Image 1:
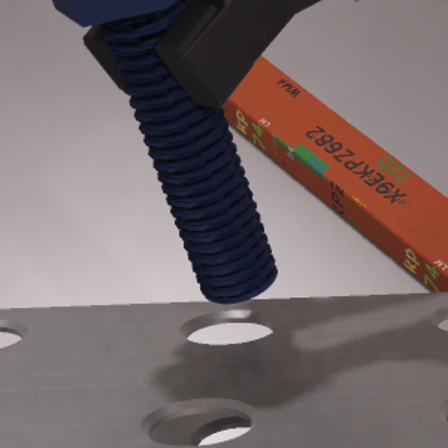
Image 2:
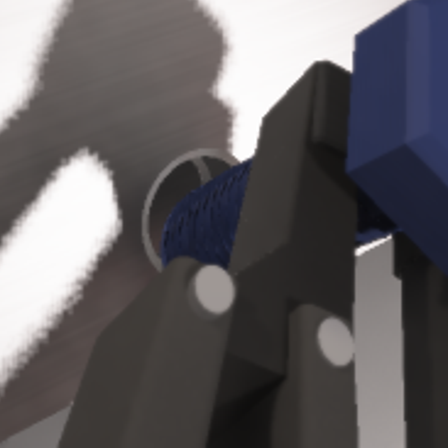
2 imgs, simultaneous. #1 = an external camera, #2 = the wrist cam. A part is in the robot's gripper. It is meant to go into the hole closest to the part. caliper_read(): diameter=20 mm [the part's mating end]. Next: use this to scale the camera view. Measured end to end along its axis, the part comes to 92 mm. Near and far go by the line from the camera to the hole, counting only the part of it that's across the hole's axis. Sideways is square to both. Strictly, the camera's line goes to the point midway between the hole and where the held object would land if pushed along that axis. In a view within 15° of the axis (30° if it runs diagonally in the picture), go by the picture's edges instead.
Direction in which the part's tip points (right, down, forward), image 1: [0.21, 0.79, 0.58]
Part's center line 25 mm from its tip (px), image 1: (209, 196)

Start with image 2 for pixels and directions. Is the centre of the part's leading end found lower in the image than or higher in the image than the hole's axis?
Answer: Lower

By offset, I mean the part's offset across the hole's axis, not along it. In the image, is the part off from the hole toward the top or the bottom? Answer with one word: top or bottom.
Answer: bottom
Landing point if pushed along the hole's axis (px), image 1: (244, 321)
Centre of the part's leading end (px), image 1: (240, 282)
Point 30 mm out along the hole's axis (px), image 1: (218, 209)
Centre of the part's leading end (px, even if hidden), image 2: (206, 245)
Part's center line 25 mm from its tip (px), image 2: (268, 215)

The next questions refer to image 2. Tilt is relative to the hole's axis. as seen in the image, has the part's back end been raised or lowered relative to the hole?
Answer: it's been raised.

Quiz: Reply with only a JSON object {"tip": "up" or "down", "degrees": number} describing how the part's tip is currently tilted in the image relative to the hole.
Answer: {"tip": "down", "degrees": 18}
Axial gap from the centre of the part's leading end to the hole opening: 10 mm
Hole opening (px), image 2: (202, 214)
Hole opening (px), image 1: (229, 326)
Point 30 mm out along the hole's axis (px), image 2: (255, 232)
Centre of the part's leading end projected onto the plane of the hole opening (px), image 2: (190, 238)

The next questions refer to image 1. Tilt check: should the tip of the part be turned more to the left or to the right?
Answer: left

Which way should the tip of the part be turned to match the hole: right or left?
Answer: Left
